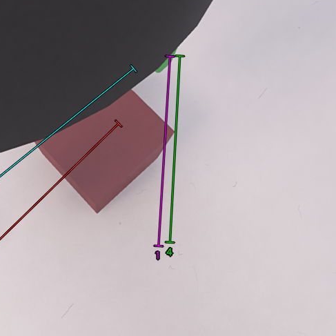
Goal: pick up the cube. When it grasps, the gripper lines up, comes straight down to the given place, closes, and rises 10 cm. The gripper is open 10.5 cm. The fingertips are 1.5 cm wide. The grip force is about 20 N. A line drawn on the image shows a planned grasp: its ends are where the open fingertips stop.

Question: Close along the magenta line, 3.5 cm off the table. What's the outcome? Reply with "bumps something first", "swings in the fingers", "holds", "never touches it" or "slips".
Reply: slips
